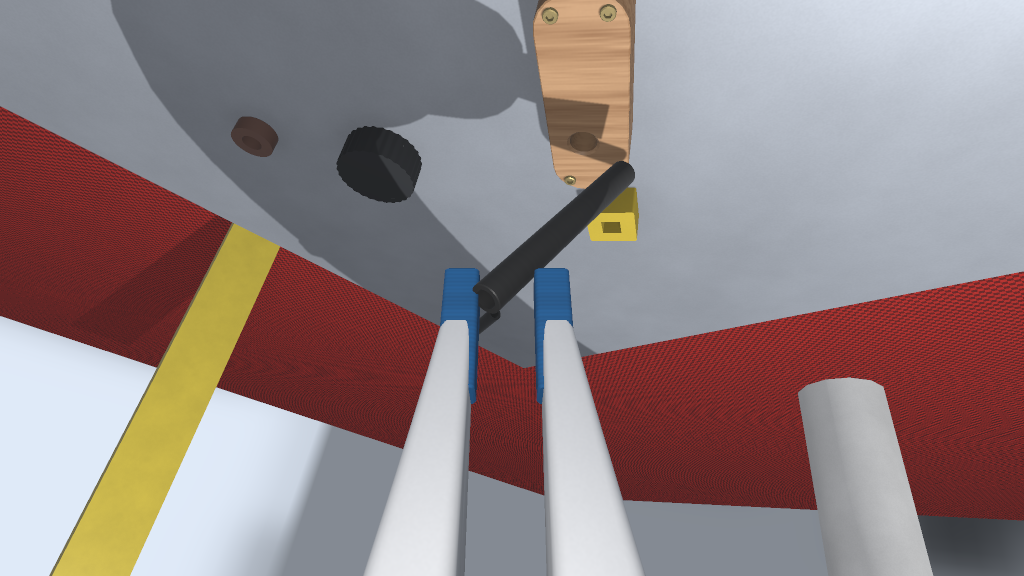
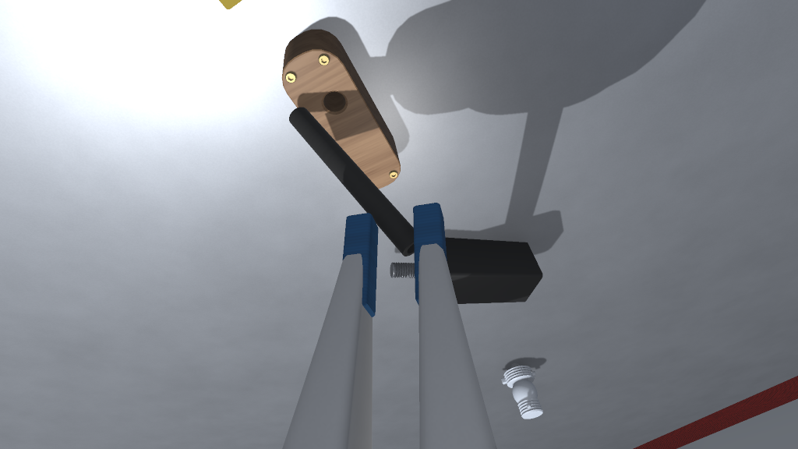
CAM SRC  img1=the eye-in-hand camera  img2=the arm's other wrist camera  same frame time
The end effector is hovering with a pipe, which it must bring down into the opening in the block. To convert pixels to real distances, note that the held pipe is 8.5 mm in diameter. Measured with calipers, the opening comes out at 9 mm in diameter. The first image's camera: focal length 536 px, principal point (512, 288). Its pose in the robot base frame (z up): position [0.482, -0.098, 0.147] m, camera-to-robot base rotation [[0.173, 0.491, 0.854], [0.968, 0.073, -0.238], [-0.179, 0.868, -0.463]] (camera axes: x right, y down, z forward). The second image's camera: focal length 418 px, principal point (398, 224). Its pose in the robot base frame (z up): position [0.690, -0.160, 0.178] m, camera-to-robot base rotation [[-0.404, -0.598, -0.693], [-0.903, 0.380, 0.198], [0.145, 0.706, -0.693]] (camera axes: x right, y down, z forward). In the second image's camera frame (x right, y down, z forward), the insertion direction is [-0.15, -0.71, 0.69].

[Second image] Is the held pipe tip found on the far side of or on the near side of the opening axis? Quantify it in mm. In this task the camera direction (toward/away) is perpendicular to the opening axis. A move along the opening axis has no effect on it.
far side, 2.3 mm

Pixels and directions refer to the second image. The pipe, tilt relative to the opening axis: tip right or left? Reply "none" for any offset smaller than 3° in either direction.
left

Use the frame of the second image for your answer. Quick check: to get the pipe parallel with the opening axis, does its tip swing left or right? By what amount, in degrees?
right, 30.1°

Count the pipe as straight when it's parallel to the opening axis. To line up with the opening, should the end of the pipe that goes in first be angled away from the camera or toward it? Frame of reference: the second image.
away

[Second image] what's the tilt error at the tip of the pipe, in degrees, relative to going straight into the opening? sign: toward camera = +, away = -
+7.9°

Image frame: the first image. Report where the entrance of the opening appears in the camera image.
(583, 143)

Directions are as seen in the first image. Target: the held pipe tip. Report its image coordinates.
(623, 173)

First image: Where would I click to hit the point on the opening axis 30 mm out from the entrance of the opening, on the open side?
(571, 218)

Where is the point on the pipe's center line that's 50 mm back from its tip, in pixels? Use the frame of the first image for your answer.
(539, 250)

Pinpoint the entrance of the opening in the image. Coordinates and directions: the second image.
(334, 102)

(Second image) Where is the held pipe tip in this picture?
(298, 116)

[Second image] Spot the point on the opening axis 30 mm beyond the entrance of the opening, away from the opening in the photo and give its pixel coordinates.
(337, 144)

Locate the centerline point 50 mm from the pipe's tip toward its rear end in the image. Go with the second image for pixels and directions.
(371, 199)

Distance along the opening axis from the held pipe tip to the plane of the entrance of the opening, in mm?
7.4 mm

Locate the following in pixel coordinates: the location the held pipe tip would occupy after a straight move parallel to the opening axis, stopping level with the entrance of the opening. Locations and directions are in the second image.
(299, 106)

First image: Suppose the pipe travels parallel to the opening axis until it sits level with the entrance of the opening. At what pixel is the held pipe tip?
(624, 156)

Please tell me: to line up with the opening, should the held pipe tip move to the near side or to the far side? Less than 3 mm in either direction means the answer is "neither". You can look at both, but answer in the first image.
near side

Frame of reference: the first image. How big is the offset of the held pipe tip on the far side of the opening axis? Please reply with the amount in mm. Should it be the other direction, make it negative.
3.8
